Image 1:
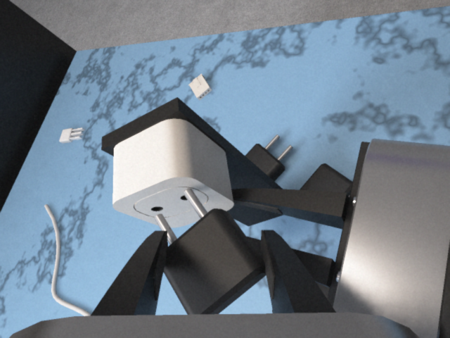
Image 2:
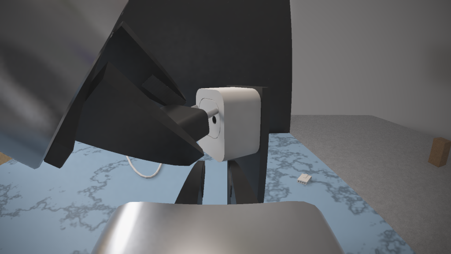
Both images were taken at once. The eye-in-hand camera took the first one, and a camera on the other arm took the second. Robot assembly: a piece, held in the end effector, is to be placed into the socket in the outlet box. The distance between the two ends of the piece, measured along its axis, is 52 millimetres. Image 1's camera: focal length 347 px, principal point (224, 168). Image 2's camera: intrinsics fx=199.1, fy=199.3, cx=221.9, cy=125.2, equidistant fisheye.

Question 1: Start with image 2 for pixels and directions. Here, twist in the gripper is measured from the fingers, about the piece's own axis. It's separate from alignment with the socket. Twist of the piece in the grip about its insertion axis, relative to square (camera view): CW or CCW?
CCW
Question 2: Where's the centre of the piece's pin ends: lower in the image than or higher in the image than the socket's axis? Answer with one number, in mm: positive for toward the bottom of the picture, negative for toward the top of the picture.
-6.9
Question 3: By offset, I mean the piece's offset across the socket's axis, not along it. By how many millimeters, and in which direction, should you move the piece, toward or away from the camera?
8.1 mm away from the camera
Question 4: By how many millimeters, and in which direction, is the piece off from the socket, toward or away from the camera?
8.1 mm toward the camera
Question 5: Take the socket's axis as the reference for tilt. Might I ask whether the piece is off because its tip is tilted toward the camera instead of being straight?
No
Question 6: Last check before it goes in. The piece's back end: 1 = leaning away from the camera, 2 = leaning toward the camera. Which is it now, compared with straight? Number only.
2
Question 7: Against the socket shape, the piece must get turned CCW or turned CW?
CCW
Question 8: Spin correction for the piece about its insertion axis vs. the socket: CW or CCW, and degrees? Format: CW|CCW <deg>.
CCW 5.4
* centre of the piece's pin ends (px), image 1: (172, 203)
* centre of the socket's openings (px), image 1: (171, 203)
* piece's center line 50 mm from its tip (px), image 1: (230, 293)
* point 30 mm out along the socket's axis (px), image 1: (175, 261)
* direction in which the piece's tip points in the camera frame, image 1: [-0.55, -0.71, 0.44]
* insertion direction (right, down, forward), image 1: [-0.14, -0.87, 0.48]
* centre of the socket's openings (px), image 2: (208, 117)
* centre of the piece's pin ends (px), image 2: (206, 109)
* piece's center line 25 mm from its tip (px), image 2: (182, 121)
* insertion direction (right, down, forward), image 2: [0.86, -0.13, 0.49]
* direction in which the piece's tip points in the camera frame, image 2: [0.58, -0.37, 0.73]
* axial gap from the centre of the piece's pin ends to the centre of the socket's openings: 4.8 mm
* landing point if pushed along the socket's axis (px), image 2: (212, 108)
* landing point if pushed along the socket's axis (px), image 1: (171, 194)
